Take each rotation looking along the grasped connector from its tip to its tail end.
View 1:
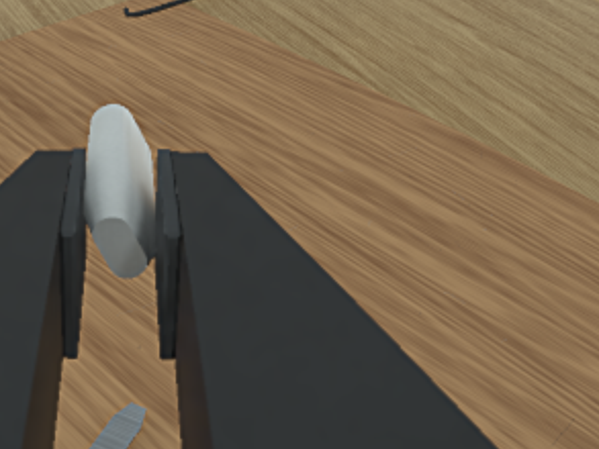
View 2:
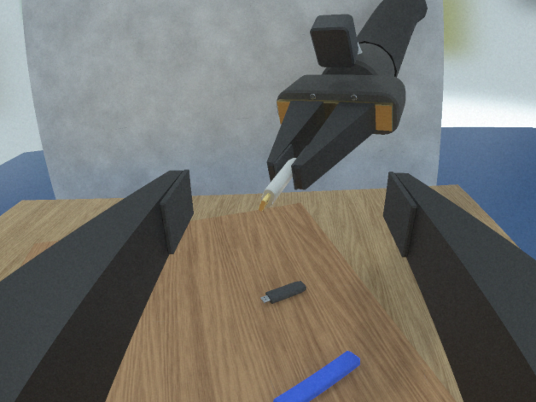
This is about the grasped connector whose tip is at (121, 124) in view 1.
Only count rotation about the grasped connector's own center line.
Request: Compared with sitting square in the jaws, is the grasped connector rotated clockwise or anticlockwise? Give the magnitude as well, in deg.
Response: 27° clockwise
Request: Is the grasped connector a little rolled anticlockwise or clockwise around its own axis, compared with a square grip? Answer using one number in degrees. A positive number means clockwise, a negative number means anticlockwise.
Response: 27
